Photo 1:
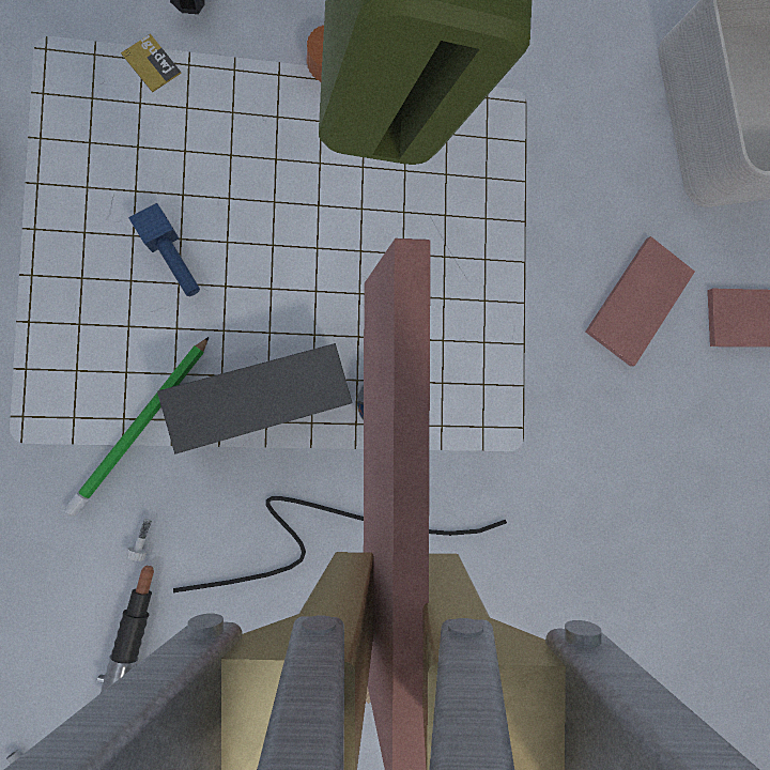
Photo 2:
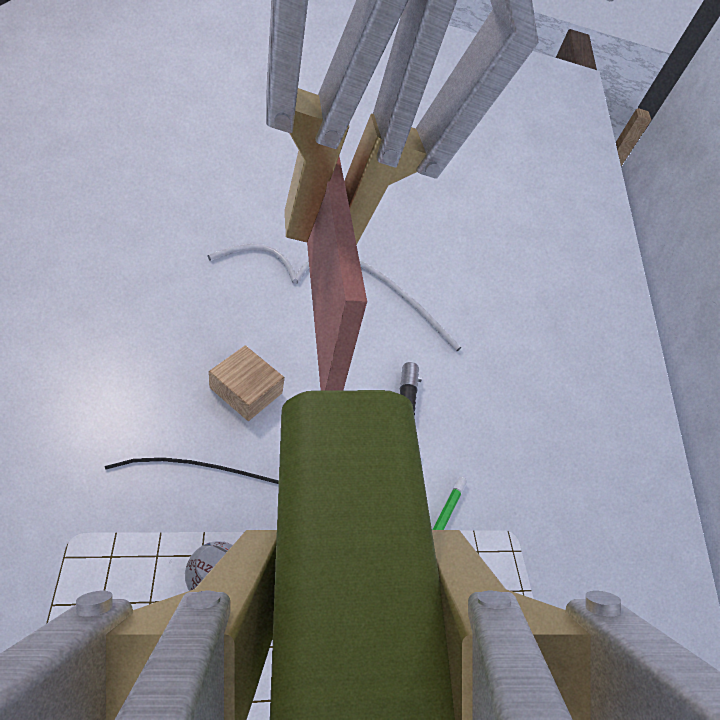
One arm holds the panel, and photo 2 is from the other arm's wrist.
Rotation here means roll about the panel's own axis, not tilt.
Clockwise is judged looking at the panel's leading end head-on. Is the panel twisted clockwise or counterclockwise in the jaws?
counterclockwise
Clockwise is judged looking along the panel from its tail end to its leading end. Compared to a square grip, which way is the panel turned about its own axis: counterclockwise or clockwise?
clockwise
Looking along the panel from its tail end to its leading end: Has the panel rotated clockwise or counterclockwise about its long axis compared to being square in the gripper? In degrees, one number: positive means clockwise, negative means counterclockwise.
10
